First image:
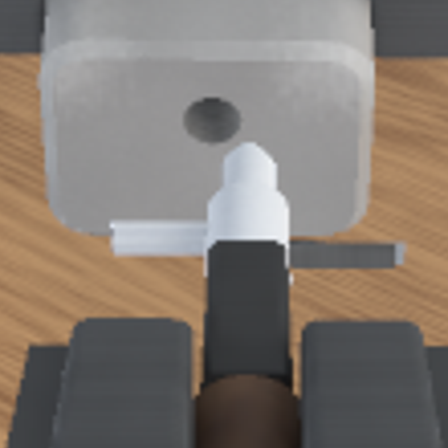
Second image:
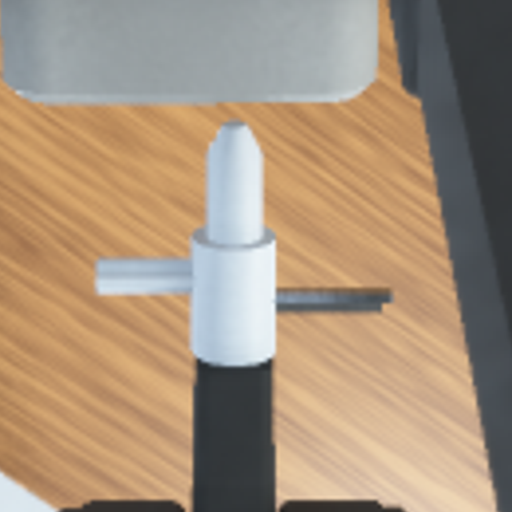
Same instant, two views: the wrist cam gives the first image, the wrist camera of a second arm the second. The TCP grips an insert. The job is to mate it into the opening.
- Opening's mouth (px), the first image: (212, 121)
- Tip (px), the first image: (248, 151)
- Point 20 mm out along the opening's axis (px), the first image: (209, 275)
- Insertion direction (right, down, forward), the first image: [-0.02, -0.70, 0.72]
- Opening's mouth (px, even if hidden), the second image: (195, 72)
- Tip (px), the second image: (234, 124)
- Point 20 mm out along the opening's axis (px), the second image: (195, 306)
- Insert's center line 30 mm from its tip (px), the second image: (233, 480)
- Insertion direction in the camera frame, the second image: [0.00, -0.97, -0.24]
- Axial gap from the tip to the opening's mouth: 4.3 mm
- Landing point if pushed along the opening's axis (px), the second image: (234, 73)
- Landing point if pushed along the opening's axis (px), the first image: (248, 120)
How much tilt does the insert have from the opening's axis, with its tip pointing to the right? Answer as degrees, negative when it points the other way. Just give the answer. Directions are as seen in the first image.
0
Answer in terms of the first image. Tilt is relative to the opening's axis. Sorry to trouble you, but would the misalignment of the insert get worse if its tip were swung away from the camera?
Yes
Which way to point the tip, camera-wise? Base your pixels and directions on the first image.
Toward the camera.
